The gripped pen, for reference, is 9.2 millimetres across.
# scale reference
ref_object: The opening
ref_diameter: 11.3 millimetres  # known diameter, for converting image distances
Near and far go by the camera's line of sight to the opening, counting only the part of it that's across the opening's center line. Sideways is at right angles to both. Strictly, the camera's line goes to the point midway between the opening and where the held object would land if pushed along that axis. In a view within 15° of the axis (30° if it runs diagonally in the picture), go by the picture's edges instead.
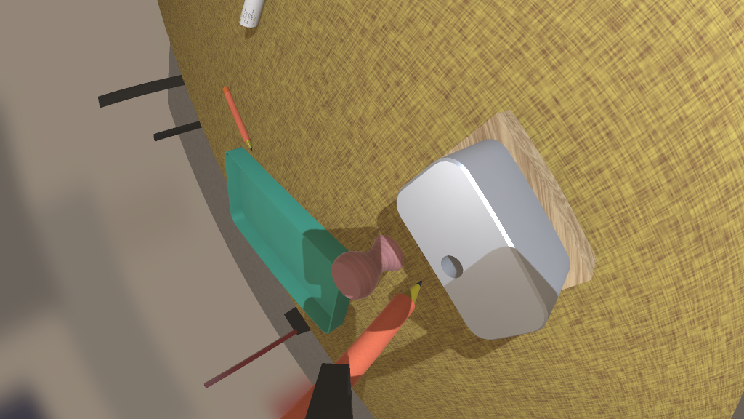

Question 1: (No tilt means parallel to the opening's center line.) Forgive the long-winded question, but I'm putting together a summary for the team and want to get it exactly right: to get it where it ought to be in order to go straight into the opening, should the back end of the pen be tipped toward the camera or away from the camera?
Away

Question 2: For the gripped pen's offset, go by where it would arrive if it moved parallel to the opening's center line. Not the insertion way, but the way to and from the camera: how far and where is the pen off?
6.1 mm too far from the camera

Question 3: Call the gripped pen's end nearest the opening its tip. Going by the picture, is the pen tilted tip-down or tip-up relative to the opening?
tip-up

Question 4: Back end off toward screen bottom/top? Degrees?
Toward screen bottom, 9°

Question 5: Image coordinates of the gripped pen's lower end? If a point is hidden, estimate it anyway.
[421, 281]

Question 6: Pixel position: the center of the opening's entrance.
[451, 267]

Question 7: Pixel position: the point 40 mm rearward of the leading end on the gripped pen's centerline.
[369, 345]

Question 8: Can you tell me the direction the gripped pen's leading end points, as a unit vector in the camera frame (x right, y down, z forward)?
[0.54, -0.38, 0.75]

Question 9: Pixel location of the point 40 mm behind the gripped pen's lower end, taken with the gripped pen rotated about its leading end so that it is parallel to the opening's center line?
[352, 336]

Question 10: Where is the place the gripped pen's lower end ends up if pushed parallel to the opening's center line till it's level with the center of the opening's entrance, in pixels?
[438, 266]
